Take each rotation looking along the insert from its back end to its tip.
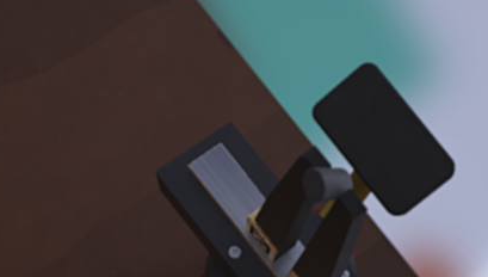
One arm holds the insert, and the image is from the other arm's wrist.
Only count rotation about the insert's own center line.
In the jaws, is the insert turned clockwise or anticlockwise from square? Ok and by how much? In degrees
28° anticlockwise
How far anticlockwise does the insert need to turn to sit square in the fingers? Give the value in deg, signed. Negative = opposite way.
-28
